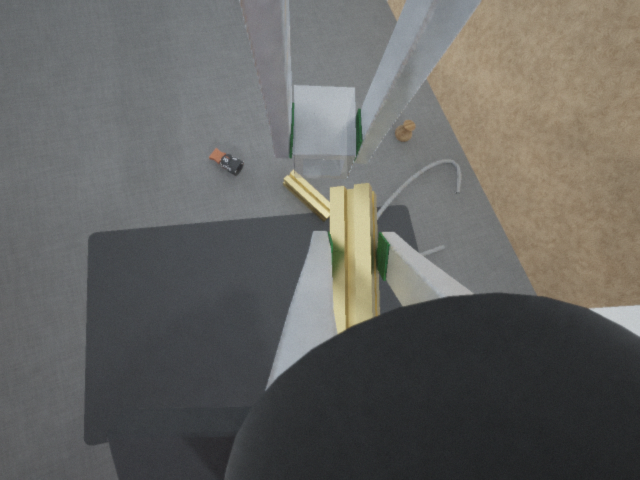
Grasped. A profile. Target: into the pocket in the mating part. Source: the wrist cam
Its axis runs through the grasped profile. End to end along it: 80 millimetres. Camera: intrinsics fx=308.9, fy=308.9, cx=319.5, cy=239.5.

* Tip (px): x=353, y=191
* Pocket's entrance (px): x=322, y=167
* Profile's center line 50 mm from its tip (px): x=355, y=287
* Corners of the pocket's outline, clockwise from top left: x=302, y=158, x=345, y=159, x=340, y=175, x=302, y=175
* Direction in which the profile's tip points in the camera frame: [0.00, -0.98, 0.18]
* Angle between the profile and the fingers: 60°
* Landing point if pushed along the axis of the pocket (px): x=353, y=172

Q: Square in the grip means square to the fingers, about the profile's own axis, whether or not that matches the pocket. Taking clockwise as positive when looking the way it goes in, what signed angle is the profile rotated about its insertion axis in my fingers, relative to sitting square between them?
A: -24°

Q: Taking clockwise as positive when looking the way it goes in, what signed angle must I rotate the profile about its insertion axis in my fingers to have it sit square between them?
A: 24°

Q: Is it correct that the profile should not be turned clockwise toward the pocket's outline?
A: No

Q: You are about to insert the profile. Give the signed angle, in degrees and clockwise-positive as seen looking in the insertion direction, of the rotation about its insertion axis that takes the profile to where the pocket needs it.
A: +24°

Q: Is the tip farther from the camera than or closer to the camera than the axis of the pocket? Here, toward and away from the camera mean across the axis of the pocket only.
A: Farther
